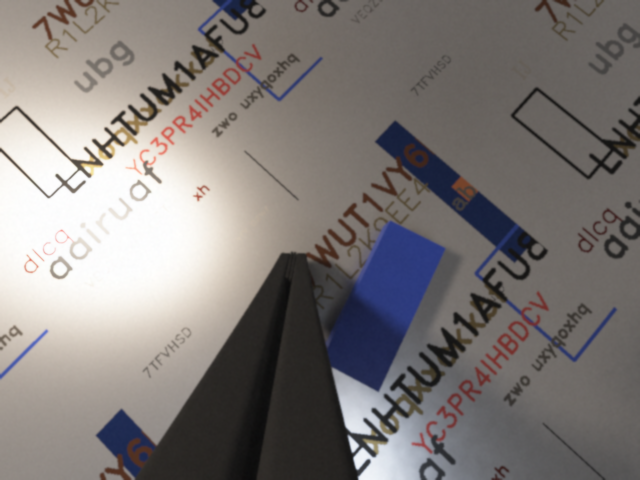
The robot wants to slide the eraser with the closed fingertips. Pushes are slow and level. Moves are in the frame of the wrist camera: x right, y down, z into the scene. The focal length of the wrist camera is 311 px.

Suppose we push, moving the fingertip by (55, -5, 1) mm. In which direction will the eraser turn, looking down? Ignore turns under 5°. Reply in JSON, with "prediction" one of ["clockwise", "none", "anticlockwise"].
{"prediction": "clockwise"}

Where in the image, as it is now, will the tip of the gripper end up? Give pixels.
(437, 257)

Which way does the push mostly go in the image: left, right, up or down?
right

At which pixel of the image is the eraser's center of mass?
(381, 302)
